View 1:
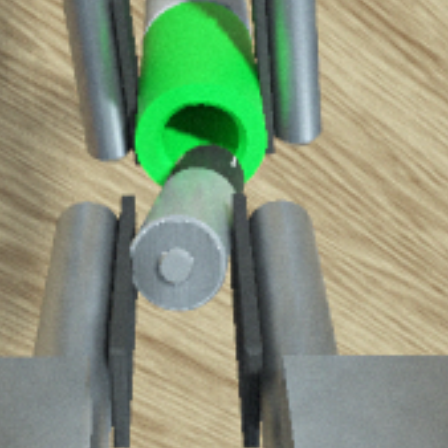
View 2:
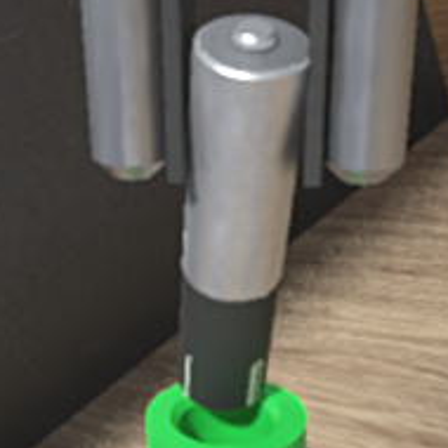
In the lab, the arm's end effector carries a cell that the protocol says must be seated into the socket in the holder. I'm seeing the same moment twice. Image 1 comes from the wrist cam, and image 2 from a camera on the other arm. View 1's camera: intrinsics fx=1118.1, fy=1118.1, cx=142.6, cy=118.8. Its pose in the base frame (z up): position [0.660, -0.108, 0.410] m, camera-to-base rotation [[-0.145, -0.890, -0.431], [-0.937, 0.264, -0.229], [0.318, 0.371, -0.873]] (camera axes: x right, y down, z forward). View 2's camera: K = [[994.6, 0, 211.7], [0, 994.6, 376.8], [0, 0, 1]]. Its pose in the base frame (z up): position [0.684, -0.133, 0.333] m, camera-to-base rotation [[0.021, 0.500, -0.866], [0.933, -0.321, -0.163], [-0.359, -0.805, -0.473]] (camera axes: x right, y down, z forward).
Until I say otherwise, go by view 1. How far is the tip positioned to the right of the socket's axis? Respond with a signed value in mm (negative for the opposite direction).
+0.8
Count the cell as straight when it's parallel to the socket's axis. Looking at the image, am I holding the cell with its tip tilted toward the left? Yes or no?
No
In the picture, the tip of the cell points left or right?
right
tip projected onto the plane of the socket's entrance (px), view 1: [208, 173]
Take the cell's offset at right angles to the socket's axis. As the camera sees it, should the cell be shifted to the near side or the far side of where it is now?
the near side
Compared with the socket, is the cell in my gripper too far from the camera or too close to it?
It's too far from the camera.
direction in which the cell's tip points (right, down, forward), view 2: [-0.06, 0.67, 0.74]
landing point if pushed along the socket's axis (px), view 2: [221, 392]
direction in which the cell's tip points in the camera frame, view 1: [0.13, -0.15, 0.98]
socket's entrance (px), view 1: [200, 142]
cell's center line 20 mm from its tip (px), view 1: [196, 211]
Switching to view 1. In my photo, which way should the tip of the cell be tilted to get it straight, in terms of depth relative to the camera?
Toward the camera
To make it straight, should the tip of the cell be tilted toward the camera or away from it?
The tip should be tilted 19° toward the camera.
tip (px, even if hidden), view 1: [208, 179]
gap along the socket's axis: 1.7 mm
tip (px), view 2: [221, 380]
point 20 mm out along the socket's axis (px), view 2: [225, 253]
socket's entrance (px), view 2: [226, 414]
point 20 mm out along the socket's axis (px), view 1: [203, 217]
